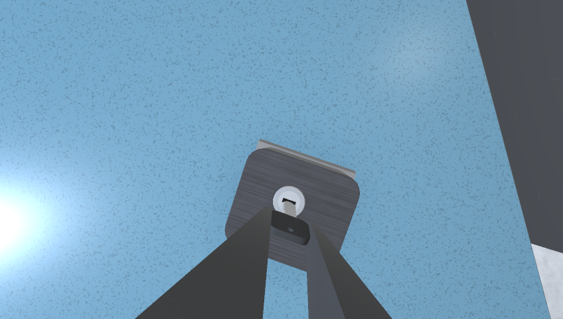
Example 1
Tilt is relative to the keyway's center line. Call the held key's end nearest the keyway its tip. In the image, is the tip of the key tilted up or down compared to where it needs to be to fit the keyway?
up

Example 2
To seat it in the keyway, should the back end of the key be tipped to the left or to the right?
left
